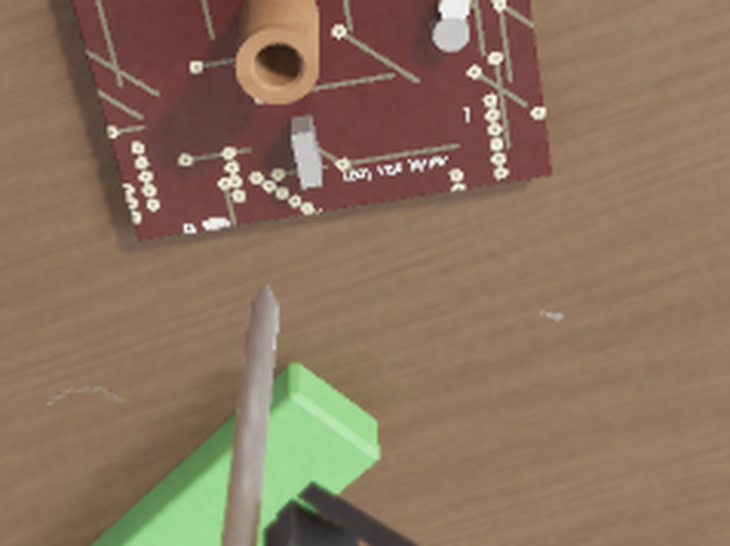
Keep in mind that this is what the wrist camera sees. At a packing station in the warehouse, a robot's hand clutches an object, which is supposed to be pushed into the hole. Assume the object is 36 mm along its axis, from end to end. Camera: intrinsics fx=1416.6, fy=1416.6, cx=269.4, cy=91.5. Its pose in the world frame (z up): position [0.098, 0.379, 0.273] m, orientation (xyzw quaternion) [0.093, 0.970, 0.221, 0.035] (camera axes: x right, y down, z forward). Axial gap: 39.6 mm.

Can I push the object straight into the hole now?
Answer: Yes. It's lined up and straight, so slide it straight in.
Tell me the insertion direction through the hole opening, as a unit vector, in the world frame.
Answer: [0.00, 0.00, -1.00]
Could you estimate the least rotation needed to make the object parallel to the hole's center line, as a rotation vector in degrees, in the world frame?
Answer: [-2, -1, 0]
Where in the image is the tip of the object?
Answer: (266, 285)
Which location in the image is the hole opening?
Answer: (277, 66)
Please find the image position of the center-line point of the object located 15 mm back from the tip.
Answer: (253, 405)
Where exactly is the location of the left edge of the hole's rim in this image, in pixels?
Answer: (253, 65)
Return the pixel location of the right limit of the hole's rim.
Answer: (300, 68)
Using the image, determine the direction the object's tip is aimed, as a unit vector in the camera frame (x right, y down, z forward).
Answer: [0.05, -0.41, 0.91]
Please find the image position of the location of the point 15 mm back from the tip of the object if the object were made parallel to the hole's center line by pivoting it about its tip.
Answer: (260, 410)
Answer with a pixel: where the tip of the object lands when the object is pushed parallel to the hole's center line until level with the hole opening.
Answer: (277, 67)
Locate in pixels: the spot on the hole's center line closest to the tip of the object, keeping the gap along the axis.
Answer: (266, 284)
